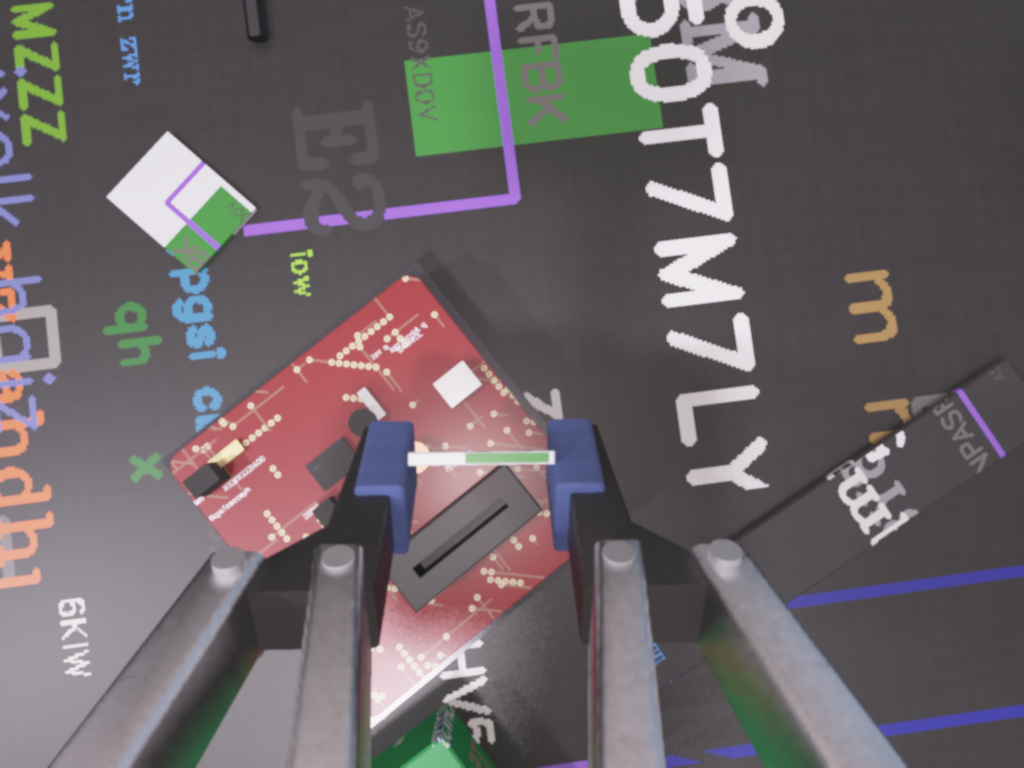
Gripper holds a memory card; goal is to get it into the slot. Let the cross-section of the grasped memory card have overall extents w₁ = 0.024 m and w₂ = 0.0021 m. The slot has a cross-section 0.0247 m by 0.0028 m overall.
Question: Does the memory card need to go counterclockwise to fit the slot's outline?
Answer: Yes
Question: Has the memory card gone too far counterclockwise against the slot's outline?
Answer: No
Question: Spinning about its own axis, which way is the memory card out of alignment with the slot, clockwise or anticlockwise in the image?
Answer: It's out clockwise.
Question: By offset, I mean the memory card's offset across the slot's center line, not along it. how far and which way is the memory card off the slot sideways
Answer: 4.3 mm right
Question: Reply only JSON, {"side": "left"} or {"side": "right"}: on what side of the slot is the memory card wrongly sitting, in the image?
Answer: {"side": "right"}
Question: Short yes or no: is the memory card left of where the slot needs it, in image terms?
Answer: No
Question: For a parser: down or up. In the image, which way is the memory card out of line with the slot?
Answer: up
